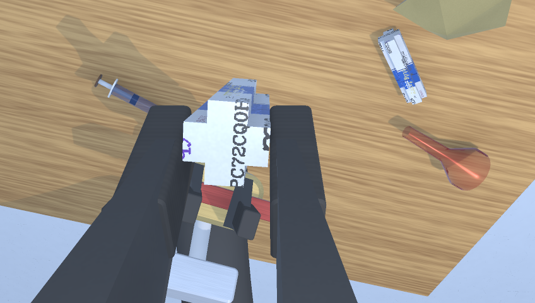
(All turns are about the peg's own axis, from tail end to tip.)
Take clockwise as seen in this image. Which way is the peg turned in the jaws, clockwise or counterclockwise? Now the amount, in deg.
clockwise, 4.3°
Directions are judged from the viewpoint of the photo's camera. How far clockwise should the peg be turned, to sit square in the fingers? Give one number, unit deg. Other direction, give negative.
-4.3
